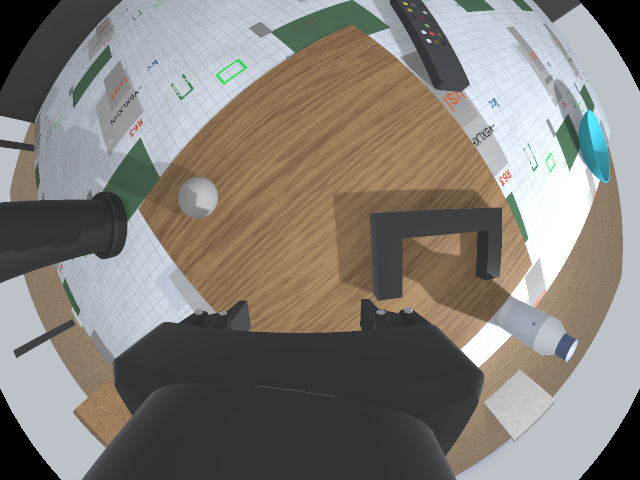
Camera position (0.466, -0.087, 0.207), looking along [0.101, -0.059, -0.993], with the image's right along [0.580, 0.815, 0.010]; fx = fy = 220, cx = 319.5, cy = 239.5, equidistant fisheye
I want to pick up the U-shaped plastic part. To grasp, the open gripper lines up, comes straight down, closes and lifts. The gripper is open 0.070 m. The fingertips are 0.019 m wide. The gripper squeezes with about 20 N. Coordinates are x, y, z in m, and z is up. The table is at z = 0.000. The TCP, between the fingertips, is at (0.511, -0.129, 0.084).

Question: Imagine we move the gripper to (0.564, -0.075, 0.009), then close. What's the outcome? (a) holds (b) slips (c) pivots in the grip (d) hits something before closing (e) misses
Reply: a
